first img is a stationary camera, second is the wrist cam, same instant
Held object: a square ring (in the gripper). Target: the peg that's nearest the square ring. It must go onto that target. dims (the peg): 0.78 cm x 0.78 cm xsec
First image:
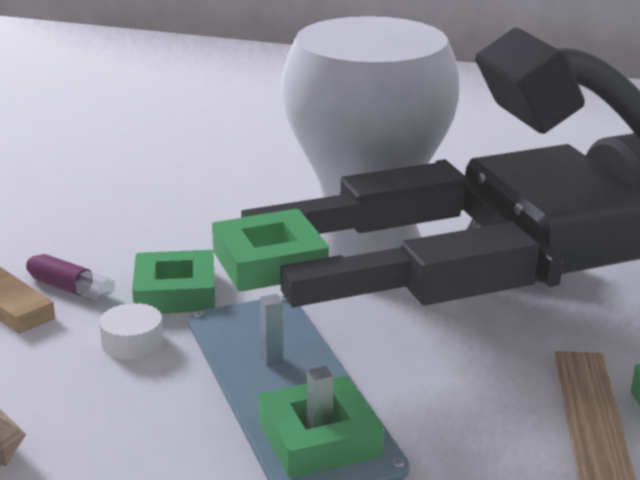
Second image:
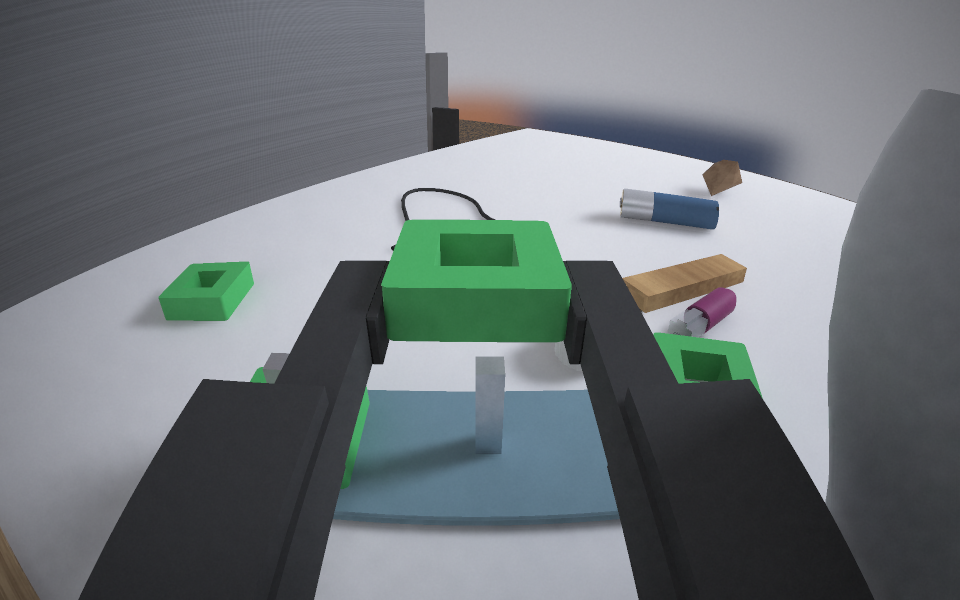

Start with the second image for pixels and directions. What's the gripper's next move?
It's lined up and straight, so slide it straight on.
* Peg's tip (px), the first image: (271, 299)
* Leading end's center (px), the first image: (269, 263)
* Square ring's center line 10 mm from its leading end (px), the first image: (269, 241)
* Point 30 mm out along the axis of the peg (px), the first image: (270, 236)
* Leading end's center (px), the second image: (476, 297)
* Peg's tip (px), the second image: (490, 365)
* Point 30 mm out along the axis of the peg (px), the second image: (491, 263)
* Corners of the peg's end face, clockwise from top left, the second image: (475, 356), (503, 356), (505, 374), (475, 374)
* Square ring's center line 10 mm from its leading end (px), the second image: (476, 261)
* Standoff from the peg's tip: 19.9 mm
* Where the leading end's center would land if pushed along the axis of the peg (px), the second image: (476, 361)
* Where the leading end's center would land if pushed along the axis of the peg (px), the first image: (270, 304)

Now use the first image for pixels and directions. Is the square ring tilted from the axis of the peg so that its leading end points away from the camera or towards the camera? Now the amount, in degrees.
0 deg

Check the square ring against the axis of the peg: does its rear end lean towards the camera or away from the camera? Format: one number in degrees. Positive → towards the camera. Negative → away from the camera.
0
